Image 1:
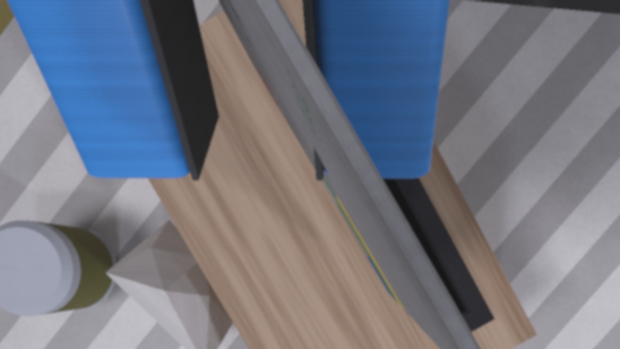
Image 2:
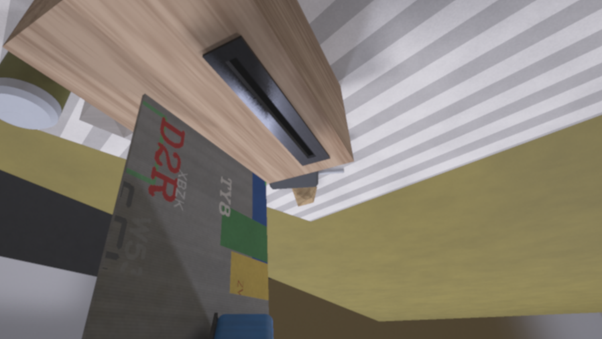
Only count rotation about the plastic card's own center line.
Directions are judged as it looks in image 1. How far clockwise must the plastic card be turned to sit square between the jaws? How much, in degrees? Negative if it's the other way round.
31
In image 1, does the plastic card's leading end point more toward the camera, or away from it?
Away
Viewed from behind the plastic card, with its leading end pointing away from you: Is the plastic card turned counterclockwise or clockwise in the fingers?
Counterclockwise
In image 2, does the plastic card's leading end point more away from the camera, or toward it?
Away
